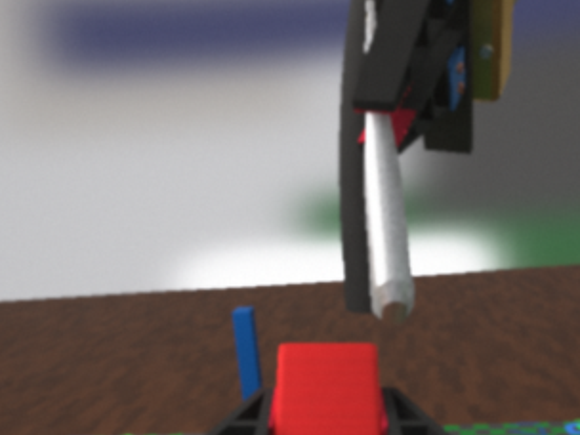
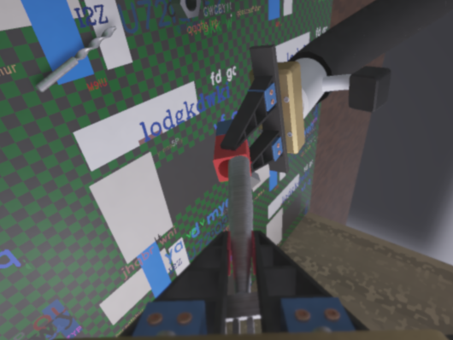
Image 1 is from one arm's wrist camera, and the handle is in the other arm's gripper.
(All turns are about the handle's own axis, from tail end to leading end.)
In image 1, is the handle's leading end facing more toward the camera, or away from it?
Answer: toward
